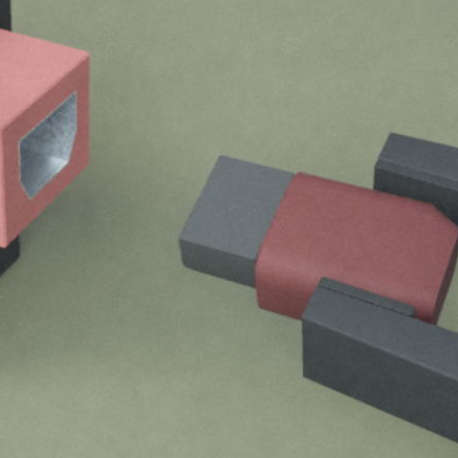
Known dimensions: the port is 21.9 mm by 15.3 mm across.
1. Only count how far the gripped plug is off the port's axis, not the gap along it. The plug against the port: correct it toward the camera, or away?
toward the camera
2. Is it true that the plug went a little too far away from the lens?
Yes
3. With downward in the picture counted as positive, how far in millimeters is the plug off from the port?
+4.2 mm
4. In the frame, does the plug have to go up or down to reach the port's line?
It has to go up in the frame.
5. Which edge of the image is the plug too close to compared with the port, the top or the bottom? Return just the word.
bottom
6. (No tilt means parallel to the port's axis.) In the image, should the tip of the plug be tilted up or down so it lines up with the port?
up
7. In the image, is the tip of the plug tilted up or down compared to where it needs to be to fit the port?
down
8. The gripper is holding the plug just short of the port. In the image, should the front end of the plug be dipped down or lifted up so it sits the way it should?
up
